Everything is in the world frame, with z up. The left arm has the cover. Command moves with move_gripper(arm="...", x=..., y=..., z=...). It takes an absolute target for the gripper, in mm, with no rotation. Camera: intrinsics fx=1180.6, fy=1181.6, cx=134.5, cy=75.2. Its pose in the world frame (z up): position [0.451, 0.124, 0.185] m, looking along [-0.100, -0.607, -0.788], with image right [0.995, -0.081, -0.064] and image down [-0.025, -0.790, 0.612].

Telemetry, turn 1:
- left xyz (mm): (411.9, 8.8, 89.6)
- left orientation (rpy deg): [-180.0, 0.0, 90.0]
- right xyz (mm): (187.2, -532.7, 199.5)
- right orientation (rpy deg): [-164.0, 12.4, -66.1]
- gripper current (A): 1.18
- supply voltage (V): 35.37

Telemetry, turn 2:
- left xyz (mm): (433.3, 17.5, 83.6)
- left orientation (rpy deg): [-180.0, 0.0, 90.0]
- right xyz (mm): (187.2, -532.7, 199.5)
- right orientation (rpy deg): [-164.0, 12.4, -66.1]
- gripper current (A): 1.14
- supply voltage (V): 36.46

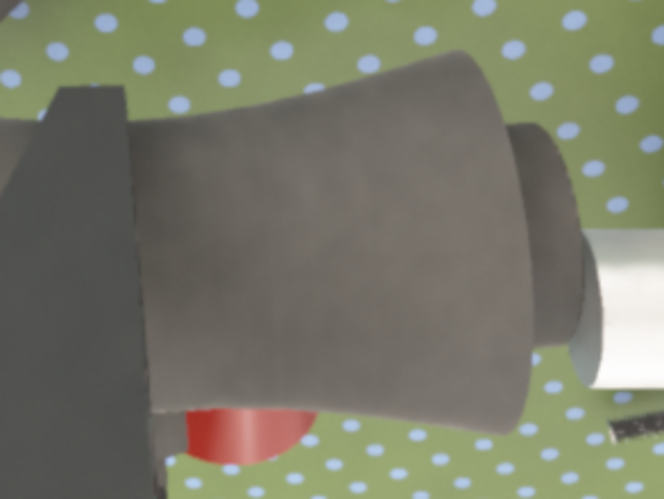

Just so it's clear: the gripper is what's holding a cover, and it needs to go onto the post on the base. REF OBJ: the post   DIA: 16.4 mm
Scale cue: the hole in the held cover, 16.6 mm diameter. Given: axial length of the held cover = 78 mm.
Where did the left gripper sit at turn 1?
(411.9, 8.8, 89.6)

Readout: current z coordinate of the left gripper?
83.6 mm

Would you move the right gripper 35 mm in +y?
move_gripper(arm="right", x=187.2, y=-497.7, z=199.5)
